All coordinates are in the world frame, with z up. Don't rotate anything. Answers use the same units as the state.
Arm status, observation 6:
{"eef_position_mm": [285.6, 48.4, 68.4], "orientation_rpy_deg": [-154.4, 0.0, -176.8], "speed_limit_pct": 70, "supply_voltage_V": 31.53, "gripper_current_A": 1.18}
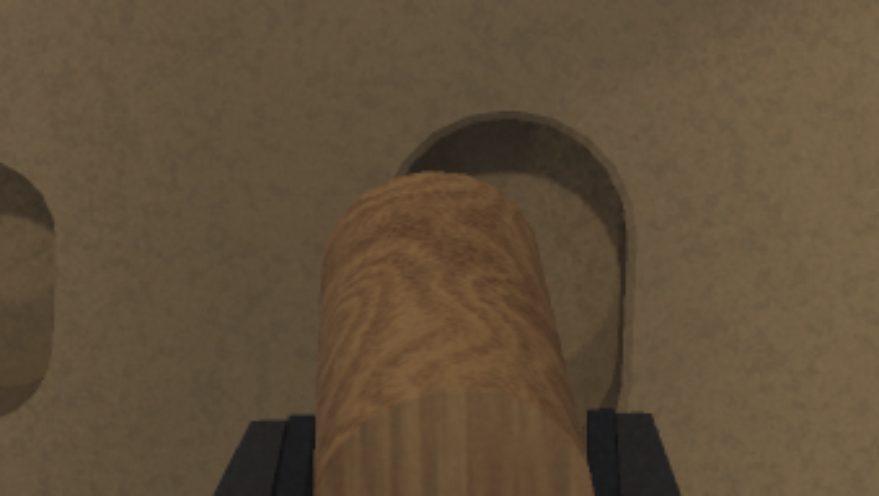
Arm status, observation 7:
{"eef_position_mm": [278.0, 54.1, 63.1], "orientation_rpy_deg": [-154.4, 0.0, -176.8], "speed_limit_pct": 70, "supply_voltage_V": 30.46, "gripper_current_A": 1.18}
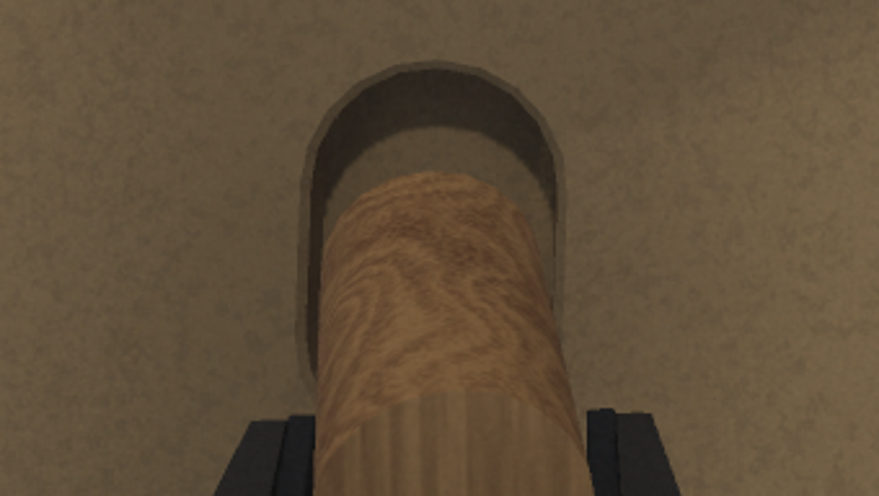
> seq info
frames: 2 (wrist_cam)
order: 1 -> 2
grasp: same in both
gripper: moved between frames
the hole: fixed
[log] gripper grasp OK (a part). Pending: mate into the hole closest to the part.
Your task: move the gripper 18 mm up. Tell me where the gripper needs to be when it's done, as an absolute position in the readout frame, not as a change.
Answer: [278.0, 54.1, 81.1]

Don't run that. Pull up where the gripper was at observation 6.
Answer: [285.6, 48.4, 68.4]
